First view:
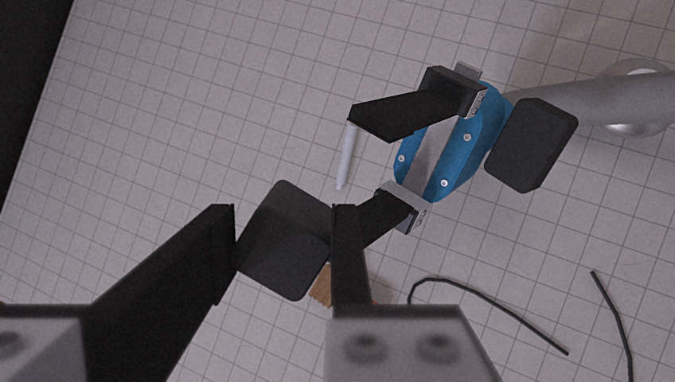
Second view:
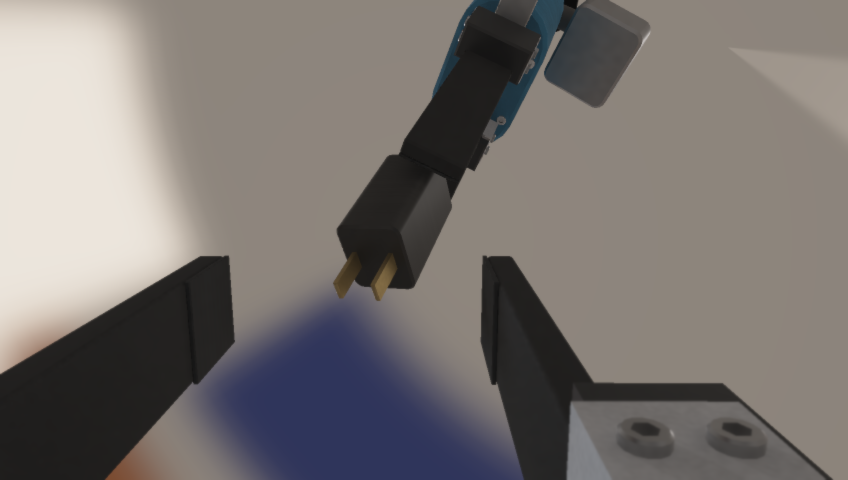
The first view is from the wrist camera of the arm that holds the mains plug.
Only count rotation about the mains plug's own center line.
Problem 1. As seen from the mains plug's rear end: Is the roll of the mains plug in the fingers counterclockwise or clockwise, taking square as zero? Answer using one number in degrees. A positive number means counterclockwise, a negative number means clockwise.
-32
